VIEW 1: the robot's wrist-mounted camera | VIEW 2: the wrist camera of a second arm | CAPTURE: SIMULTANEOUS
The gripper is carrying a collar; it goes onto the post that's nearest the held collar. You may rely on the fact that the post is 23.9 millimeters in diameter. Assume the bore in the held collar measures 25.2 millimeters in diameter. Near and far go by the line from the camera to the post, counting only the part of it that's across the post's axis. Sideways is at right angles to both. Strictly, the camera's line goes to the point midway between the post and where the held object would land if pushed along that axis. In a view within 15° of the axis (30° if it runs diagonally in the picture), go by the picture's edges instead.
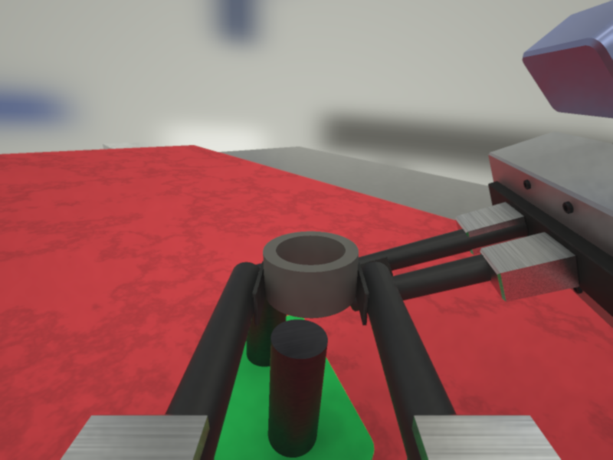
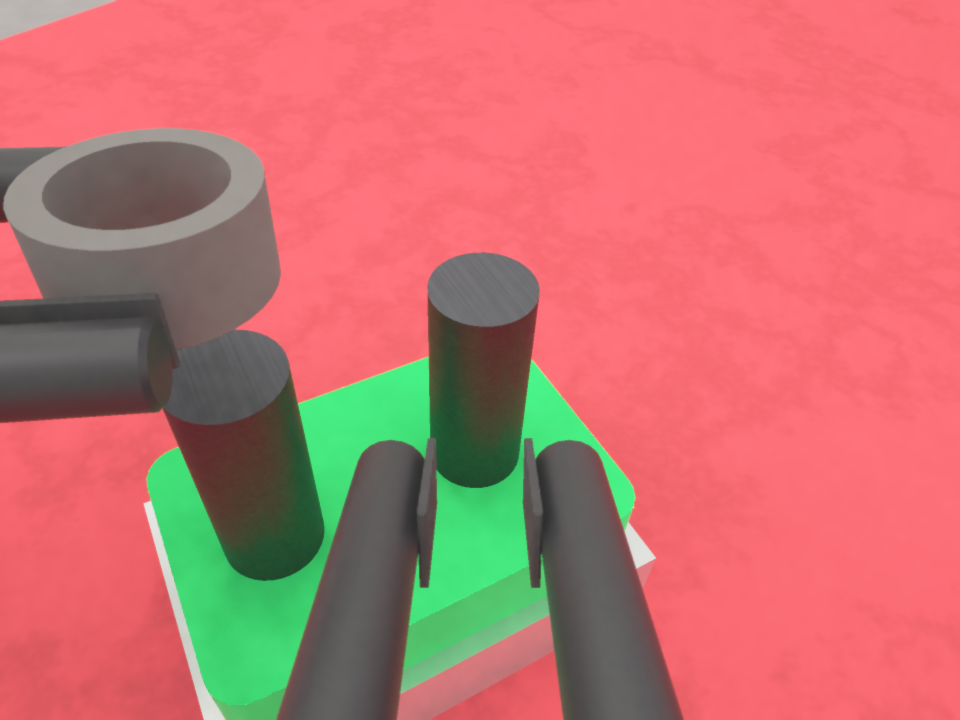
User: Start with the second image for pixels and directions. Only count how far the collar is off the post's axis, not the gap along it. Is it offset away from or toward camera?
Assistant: Toward
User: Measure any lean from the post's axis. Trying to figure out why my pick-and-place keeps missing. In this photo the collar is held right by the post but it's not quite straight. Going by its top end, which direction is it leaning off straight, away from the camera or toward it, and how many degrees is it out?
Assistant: Away from the camera, 4°
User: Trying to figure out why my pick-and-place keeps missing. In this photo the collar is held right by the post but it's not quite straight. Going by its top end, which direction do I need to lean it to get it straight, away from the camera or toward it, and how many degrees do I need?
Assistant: Toward the camera, 4°
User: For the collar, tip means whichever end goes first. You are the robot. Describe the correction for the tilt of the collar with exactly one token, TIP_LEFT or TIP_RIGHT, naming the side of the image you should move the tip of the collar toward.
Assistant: TIP_RIGHT
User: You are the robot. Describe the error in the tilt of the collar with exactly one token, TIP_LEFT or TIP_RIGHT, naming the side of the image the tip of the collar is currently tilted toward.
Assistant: TIP_LEFT
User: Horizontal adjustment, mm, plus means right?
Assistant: 4 mm
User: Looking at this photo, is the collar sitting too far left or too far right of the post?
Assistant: It's sitting too far left.
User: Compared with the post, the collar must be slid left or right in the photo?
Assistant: Right
